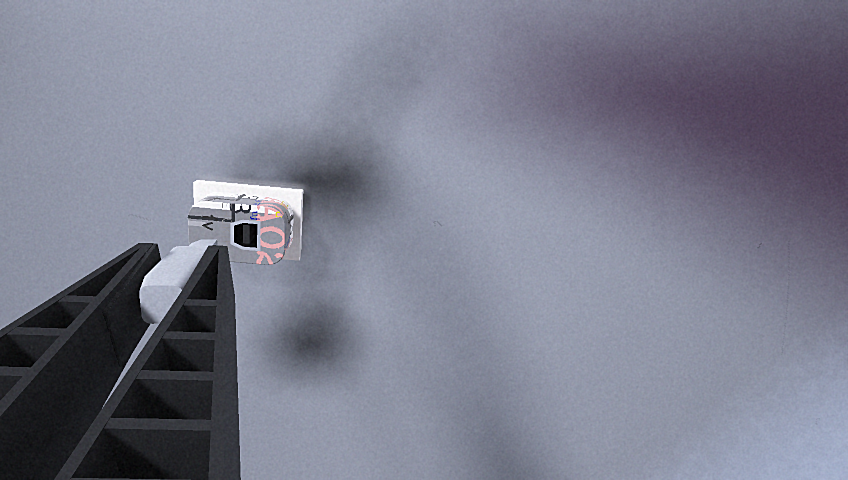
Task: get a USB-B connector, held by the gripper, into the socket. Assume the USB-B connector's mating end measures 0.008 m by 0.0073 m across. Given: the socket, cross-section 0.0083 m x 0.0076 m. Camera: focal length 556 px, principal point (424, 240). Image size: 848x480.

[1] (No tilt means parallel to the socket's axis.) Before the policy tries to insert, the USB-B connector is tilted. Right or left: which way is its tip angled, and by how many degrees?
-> Left, 5.1 degrees
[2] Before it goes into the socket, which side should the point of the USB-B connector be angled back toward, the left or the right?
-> It should be angled back toward the right.
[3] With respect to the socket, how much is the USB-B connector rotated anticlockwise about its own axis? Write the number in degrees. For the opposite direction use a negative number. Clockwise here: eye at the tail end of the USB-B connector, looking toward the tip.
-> 3.1
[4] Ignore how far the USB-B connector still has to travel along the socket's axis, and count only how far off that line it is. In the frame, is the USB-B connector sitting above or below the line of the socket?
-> Above
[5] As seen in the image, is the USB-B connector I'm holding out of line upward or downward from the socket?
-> upward
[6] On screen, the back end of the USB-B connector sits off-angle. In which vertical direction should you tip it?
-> Down
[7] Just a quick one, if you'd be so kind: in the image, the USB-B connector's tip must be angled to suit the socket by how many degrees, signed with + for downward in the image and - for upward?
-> -1.5°
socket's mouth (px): (245, 235)
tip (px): (205, 251)
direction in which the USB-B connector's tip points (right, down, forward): [-0.12, -0.29, 0.95]
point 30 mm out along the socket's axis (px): (216, 268)
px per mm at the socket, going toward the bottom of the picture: 2.9
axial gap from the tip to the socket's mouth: 19.0 mm
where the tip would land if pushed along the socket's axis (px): (225, 232)
